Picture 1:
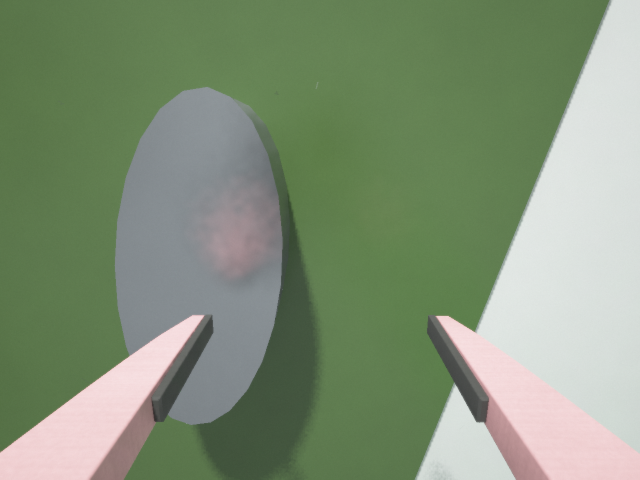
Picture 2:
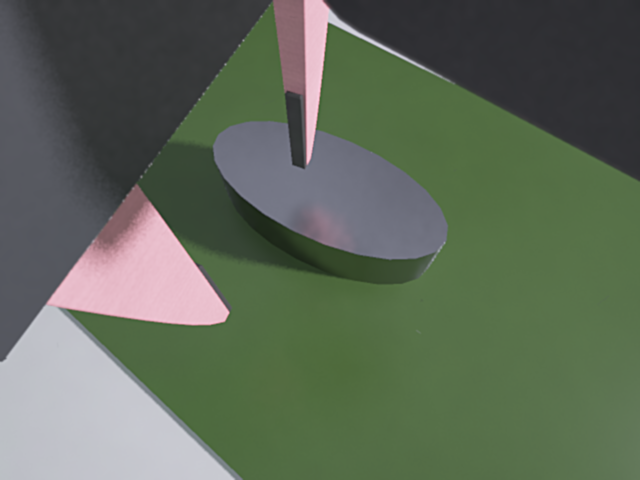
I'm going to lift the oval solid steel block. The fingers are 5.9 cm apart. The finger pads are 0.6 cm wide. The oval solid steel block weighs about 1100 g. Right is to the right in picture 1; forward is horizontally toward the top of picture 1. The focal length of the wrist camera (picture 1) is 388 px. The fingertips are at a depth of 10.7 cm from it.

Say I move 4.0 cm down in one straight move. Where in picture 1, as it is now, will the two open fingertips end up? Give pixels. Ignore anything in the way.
(241, 274) and (398, 275)

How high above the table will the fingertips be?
1.0 cm

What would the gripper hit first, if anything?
The oval solid steel block

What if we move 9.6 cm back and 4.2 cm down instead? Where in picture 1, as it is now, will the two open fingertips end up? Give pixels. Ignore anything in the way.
(253, 479) and (386, 479)
